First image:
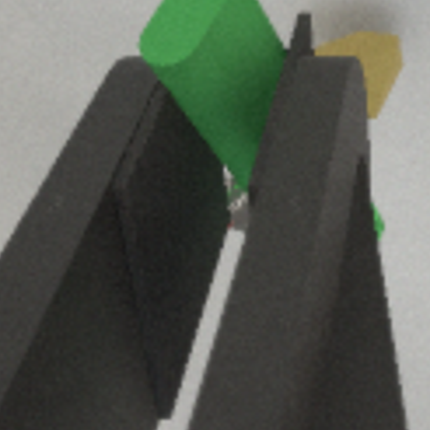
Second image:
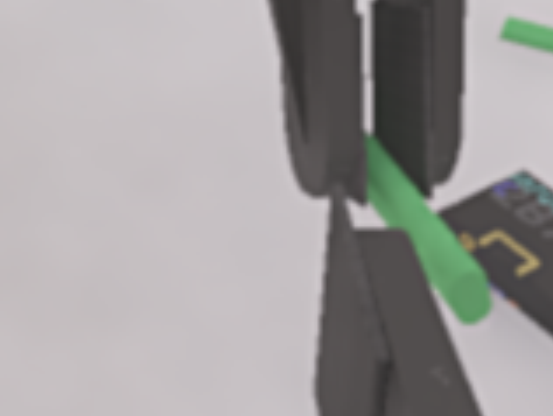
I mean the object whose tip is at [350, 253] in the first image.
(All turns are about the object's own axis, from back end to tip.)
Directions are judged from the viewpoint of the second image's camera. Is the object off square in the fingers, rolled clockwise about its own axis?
No
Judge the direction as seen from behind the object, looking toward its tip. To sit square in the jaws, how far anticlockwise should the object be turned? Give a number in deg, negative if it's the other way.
23.1
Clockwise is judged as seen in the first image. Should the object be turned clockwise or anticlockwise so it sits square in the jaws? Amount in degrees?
Anticlockwise, 23.1 degrees
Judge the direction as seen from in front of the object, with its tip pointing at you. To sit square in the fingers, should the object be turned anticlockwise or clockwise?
Clockwise
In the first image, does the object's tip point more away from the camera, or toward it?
Away
